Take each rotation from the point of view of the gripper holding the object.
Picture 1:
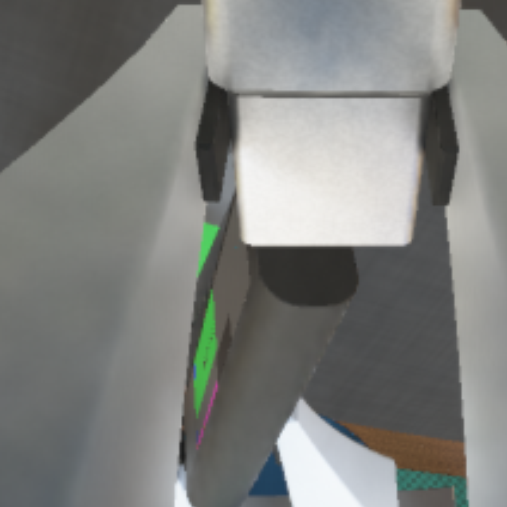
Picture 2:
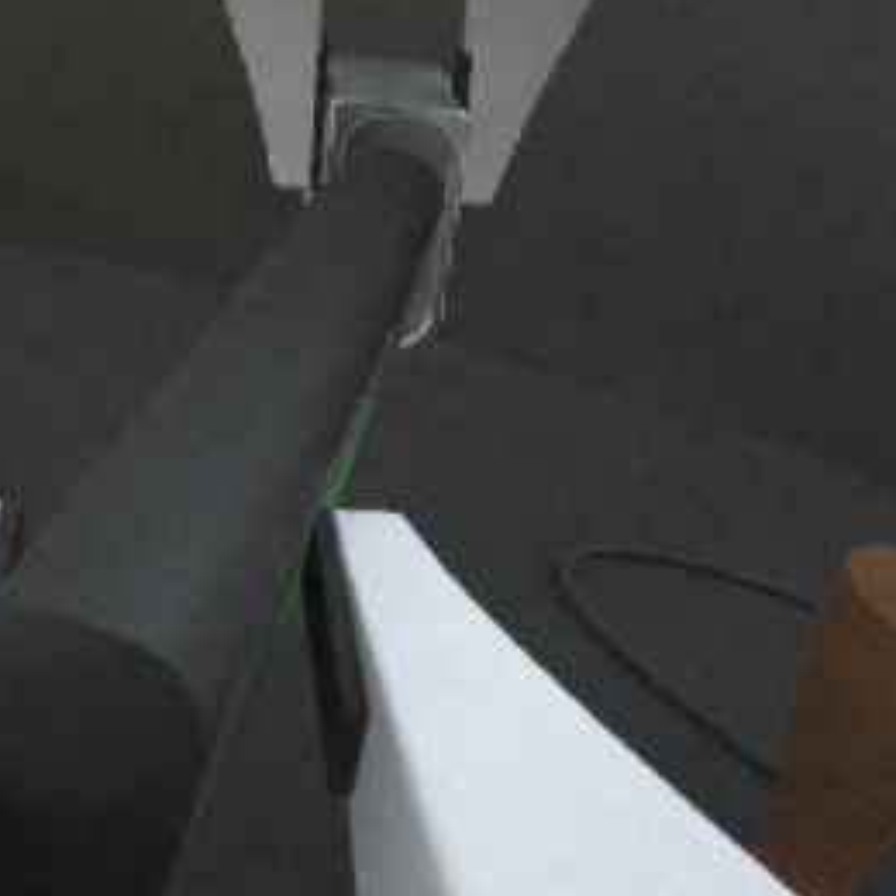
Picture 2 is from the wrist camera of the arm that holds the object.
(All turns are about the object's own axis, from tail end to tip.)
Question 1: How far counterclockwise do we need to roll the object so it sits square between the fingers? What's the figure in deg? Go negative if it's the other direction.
8

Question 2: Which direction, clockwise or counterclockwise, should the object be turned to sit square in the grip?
Counterclockwise
